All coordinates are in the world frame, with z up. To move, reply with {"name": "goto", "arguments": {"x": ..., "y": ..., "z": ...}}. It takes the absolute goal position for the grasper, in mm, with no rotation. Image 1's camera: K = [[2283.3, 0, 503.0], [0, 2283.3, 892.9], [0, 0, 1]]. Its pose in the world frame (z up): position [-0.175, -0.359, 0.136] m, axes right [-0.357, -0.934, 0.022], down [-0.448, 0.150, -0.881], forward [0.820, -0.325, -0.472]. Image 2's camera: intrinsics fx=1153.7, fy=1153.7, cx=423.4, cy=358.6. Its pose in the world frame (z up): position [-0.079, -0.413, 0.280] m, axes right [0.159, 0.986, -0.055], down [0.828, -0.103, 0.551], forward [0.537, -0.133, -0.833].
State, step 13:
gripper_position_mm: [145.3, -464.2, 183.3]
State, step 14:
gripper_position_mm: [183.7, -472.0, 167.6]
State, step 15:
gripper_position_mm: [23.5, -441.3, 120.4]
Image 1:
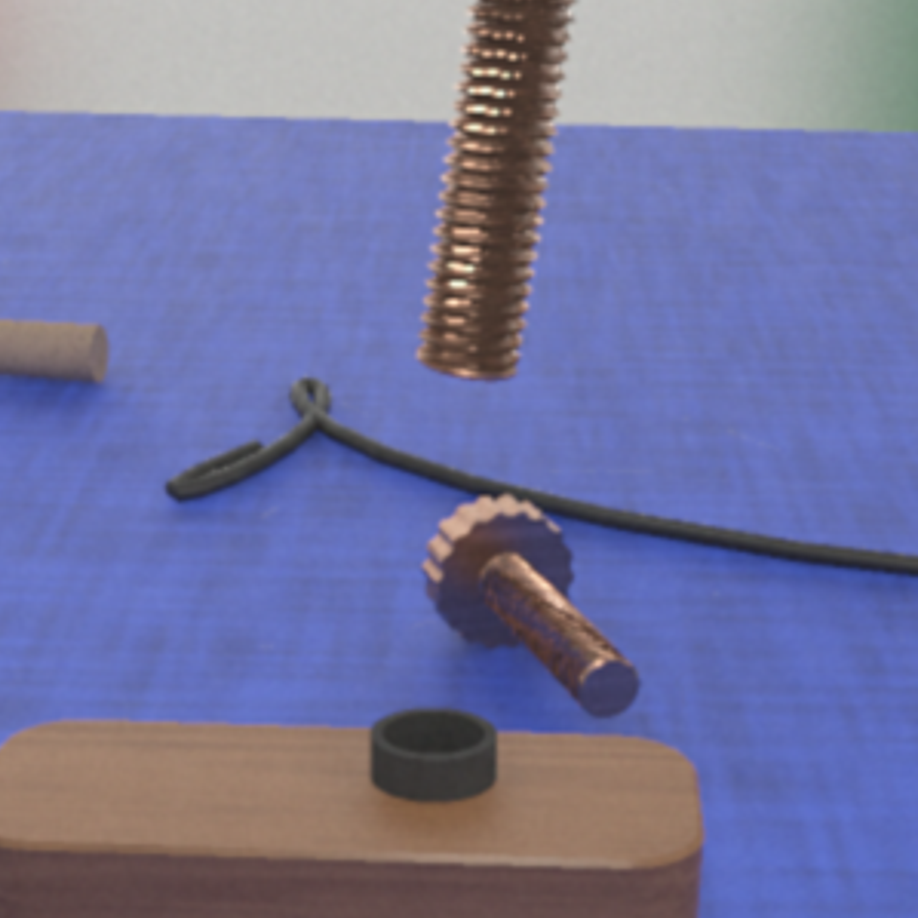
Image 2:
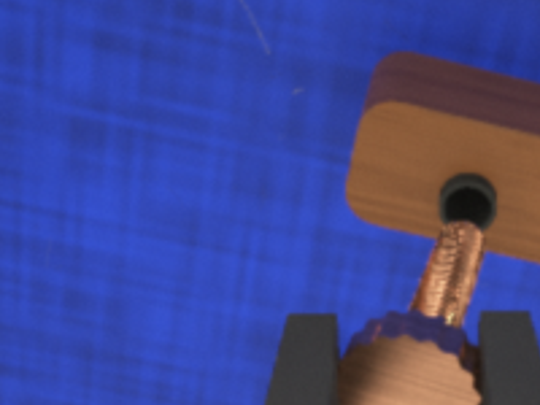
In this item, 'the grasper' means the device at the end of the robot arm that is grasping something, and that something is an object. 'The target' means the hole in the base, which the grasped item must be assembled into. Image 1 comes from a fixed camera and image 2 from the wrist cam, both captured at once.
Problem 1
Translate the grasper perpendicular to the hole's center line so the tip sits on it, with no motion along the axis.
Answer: {"name": "goto", "arguments": {"x": 37.5, "y": -443.3, "z": 120.4}}

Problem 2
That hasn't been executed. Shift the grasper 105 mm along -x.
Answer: {"name": "goto", "arguments": {"x": -81.5, "y": -441.3, "z": 120.4}}
